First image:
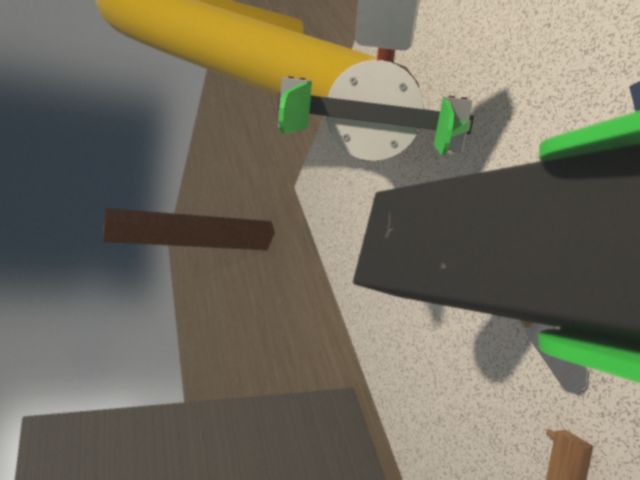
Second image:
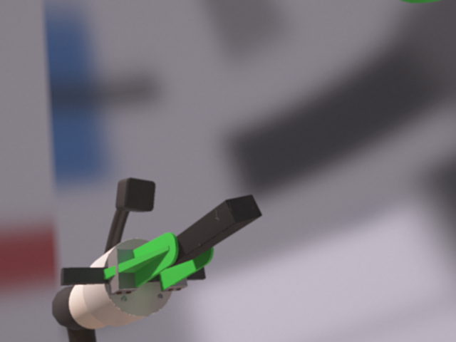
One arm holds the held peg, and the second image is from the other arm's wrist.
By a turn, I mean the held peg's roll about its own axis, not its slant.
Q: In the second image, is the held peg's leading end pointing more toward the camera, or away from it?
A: toward
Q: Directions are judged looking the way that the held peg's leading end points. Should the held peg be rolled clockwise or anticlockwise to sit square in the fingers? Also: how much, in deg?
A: 16 deg anticlockwise
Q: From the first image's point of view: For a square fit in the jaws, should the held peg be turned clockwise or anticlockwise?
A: anticlockwise
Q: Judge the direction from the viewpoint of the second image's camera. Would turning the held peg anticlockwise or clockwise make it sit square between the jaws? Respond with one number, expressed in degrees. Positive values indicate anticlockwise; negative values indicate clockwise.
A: -16
